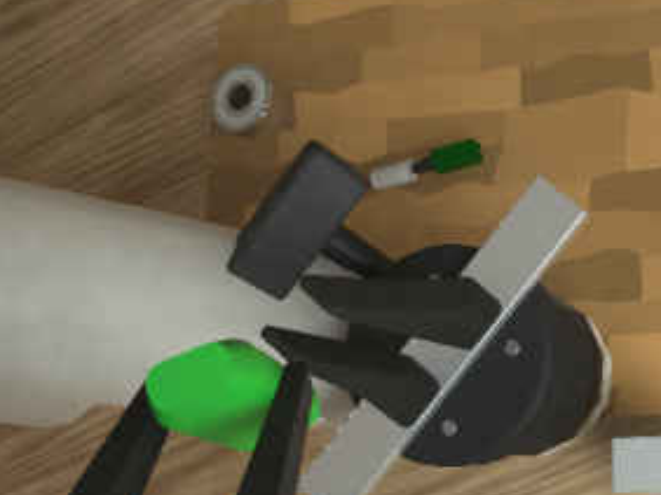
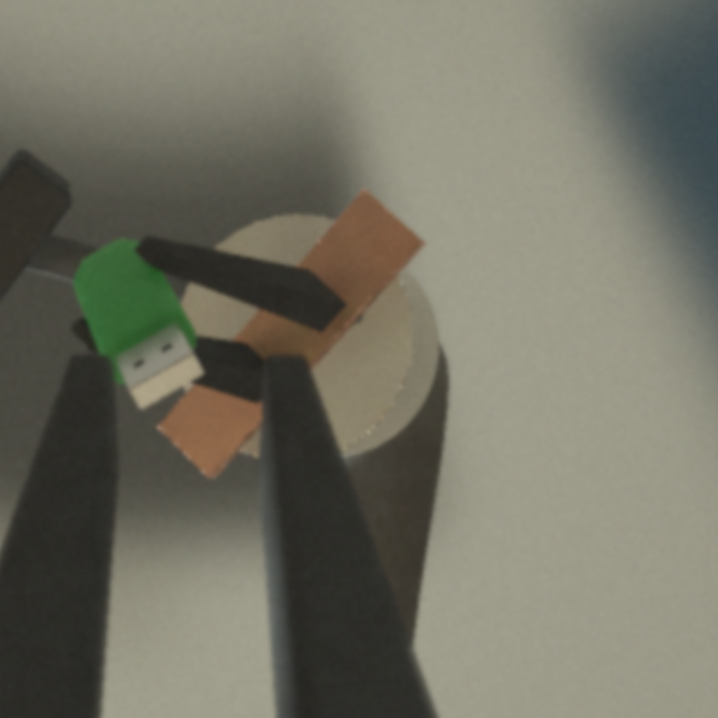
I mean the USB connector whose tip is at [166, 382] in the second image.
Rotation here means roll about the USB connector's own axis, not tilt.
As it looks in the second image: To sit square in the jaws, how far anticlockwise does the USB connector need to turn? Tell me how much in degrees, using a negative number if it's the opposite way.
22

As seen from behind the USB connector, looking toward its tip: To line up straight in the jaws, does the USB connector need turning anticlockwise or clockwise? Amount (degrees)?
Clockwise, 22 deg

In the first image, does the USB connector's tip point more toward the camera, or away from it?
Away

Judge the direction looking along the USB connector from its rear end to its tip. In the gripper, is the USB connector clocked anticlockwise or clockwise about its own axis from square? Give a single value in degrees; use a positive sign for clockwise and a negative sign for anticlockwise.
-22
